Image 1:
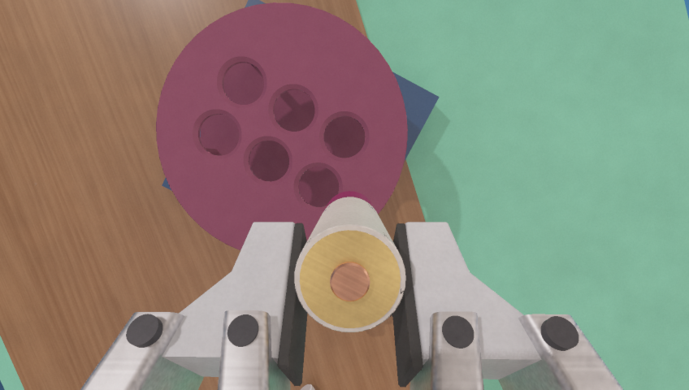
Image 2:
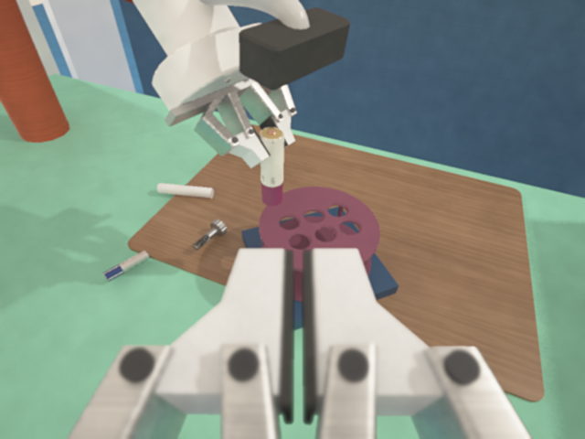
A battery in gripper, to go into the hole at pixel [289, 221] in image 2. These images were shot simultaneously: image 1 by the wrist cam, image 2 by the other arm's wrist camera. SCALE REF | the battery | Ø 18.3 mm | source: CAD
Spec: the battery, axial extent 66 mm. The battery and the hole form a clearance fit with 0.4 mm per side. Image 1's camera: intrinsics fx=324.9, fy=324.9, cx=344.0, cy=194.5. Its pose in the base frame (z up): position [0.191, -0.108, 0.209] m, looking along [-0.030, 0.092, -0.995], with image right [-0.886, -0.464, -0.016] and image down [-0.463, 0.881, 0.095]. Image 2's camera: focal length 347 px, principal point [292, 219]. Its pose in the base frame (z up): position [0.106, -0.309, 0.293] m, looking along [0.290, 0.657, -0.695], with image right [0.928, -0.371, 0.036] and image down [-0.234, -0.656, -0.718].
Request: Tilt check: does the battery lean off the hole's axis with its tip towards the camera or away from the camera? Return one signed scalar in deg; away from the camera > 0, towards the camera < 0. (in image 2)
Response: 0.0

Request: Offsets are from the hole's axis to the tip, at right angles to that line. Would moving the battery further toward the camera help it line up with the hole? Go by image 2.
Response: No

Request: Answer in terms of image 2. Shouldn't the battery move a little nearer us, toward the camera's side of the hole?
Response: No

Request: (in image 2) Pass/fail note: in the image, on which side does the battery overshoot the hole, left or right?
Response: Left
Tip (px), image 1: [349, 216]
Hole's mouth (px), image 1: [318, 187]
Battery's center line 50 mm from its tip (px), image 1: [349, 254]
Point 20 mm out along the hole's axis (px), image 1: [313, 190]
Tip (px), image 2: [272, 199]
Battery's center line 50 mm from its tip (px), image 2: [272, 150]
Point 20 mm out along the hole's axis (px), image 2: [289, 205]
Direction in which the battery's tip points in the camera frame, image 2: [-0.04, 0.72, 0.70]
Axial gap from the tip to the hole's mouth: 32.1 mm
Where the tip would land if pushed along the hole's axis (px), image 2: [272, 225]
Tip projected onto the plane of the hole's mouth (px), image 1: [349, 204]

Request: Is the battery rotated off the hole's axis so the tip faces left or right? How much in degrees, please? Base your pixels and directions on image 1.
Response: 0.0°

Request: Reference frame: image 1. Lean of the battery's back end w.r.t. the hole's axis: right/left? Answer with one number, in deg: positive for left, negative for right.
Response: 0.0
